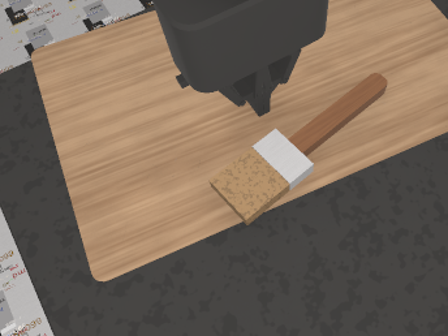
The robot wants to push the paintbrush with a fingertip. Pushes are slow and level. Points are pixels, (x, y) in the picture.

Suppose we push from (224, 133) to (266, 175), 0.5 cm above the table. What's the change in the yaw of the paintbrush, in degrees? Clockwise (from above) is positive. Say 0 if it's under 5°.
-19
